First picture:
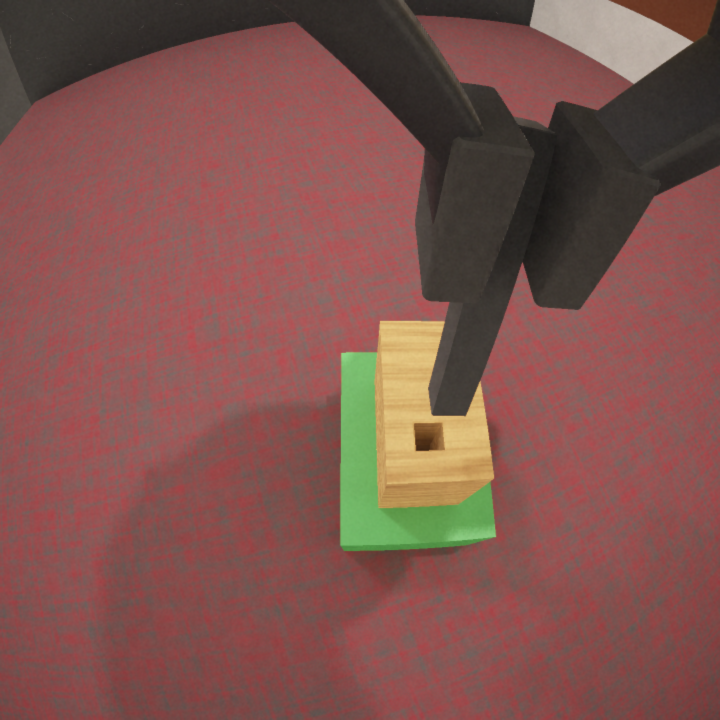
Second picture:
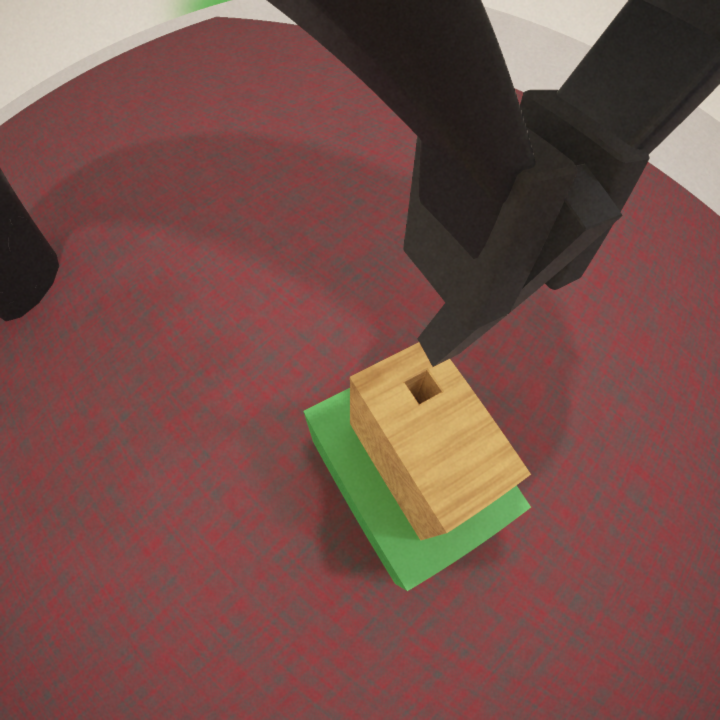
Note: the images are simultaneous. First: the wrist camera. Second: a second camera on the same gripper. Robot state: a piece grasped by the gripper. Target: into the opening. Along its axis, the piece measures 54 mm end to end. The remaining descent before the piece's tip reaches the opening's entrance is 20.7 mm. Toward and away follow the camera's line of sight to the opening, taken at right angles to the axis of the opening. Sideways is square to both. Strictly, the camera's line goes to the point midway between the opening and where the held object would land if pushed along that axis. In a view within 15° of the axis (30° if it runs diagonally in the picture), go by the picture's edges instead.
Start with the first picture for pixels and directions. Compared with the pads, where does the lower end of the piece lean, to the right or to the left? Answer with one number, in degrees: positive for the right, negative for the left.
-2
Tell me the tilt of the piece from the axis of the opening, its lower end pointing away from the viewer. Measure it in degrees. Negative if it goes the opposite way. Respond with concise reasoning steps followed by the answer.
If it were straight, the piece would be seen about 27° from end-on
It's seen about 41° from end-on
Its top leans 41 - 27 = 14° away from the viewer, so its lower end points toward the viewer
Answer: -14
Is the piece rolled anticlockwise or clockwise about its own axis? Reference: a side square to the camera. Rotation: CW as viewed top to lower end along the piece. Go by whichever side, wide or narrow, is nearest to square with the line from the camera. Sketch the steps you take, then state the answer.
Across its lower end, its midline runs from [429, 402] to [463, 402]
Square to the camera, that would run from [430, 397] to [462, 407]
So it's rolled about 22° anticlockwise
Answer: anticlockwise
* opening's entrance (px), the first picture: [429, 436]
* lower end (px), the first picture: [446, 402]
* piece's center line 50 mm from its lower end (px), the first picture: [515, 153]
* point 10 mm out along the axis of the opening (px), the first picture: [436, 421]
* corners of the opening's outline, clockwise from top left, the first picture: [413, 422], [442, 421], [445, 449], [415, 450]
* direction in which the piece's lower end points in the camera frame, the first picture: [-0.05, 0.70, 0.71]
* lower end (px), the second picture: [438, 346]
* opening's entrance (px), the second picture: [423, 386]
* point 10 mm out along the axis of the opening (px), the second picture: [429, 369]
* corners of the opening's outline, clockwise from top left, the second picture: [404, 381], [427, 369], [442, 391], [419, 404]
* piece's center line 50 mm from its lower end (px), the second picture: [564, 216]
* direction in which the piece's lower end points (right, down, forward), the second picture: [-0.11, 0.25, 0.96]
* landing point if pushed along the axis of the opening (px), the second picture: [423, 386]
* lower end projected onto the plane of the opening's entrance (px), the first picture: [429, 436]
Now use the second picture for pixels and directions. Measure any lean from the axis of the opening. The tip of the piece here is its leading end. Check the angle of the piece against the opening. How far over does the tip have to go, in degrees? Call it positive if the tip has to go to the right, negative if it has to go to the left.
+10°
